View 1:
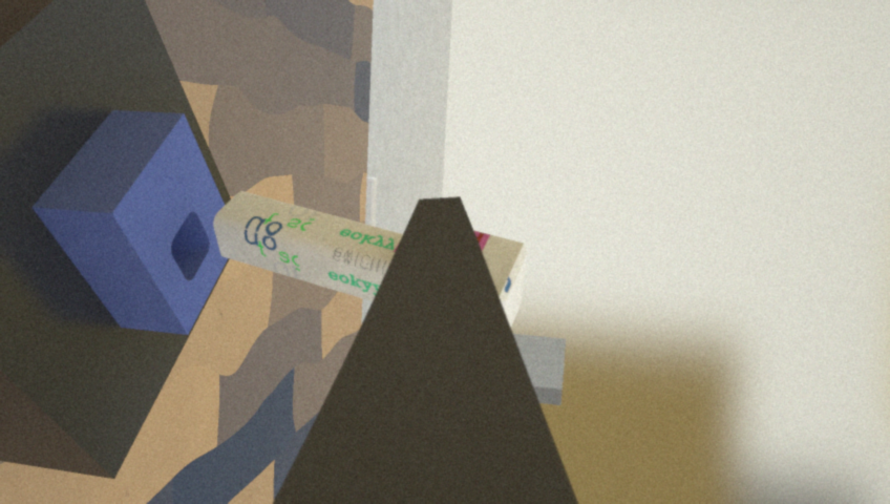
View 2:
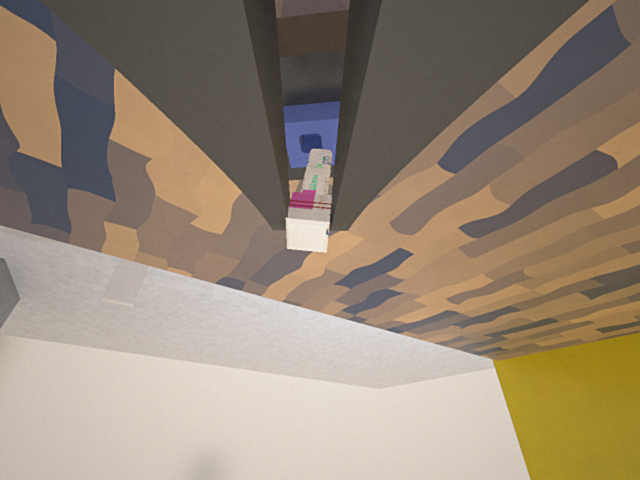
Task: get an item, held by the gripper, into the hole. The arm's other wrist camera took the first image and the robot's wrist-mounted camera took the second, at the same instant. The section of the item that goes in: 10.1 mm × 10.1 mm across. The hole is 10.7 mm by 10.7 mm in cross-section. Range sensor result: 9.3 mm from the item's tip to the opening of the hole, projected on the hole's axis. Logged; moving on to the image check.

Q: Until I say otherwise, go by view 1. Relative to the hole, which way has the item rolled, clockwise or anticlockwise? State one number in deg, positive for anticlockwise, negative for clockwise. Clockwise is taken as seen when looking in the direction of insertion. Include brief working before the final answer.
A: Across its tip, its midline runs from [217, 240] to [249, 208]
Matched to the hole, that would run from [218, 243] to [248, 205]
So it's rolled about 8° clockwise
Answer: -8
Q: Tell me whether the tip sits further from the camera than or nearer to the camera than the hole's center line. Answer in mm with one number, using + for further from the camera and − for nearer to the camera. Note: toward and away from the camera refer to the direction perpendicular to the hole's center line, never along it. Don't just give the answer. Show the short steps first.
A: View 1: tip at [233, 224], hole at [191, 246]
View 2: tip at [320, 159], hole at [310, 143]
Let g be the gap along the axis, d the offset away from view 1's camera, and s the offset downward in view 1
s ≈ -4.8 mm
In view 1 it looks 6.9 mm out along the axis: 0.86 g + 0.52 d + 0.01 s = 6.9
In view 2 it looks 5.0 mm across the axis (right is positive): -0.63 d - 0.78 s = 5.0
Solving: g = 9.3 mm, d = -2.0 mm
Answer: -2.0
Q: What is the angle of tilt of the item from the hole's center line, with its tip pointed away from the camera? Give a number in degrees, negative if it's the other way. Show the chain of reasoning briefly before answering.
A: If it were straight, the item would be seen about 62° from end-on
It's seen about 58° from end-on
Its rear end leans 62 - 58 = 4° nearer to the camera, so its tip points further from the camera
Answer: 4
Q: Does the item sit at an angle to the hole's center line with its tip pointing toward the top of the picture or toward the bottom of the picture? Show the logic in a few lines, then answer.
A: Tip at [233, 224]
50 mm back along its center line: [491, 297]
If it were straight, that would be at [503, 245]
The difference has a component of 52.5 px toward the bottom of the picture
At about 5.96 px/mm, that's 52.5 / 5.96 = 8.8 mm
Its rear end leans asin(8.8 / 50) = 10° that way, so its tip points toward the top of the picture
Answer: up
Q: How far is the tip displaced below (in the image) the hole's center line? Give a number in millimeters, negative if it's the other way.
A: -4.8
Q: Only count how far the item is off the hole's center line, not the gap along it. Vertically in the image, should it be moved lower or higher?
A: Lower
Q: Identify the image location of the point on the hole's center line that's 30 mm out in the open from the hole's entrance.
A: [341, 259]
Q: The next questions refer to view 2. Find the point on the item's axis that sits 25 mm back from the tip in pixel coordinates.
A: [315, 189]
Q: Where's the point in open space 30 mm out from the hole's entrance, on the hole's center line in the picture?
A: [308, 187]
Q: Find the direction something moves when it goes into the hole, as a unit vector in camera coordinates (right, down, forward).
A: [0.01, -0.81, 0.58]
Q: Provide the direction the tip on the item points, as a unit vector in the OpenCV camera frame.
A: [0.09, -0.69, 0.72]
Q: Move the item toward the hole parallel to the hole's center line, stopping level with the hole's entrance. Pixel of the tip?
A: [320, 146]
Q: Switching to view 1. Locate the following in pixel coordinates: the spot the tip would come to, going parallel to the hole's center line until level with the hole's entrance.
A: [187, 220]
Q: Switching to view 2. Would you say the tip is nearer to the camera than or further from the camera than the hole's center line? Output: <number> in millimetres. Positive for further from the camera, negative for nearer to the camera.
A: 1.6
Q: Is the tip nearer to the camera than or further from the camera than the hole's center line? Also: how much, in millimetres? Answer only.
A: 1.6 mm further
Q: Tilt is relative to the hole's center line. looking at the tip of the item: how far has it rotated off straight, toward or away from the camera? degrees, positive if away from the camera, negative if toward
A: +10°
